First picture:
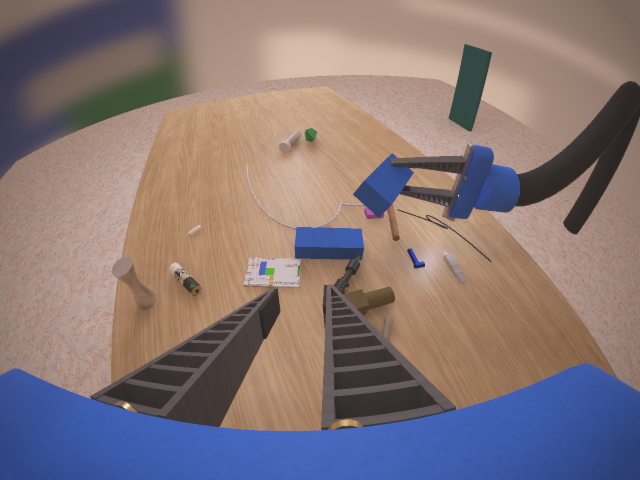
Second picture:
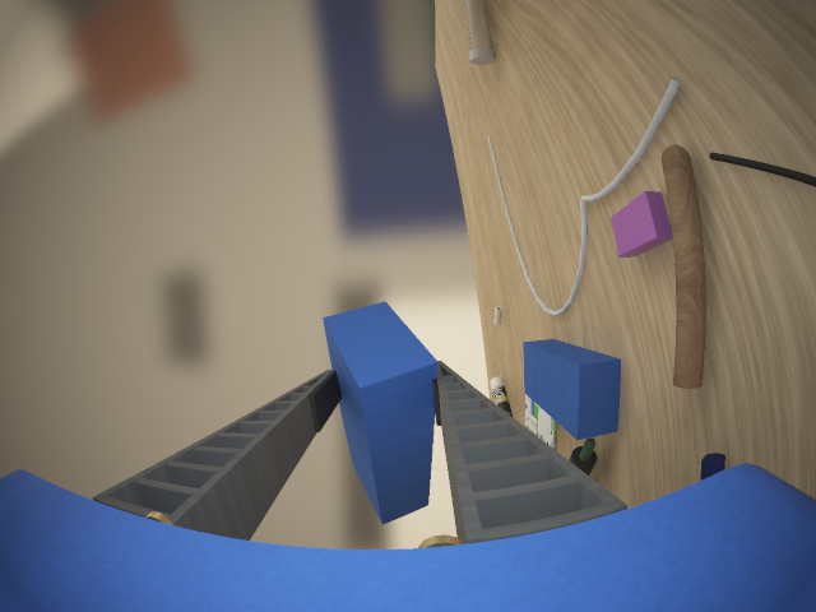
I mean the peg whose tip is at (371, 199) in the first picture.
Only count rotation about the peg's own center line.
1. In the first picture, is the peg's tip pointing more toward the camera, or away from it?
toward
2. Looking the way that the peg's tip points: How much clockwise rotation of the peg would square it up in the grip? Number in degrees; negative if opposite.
25
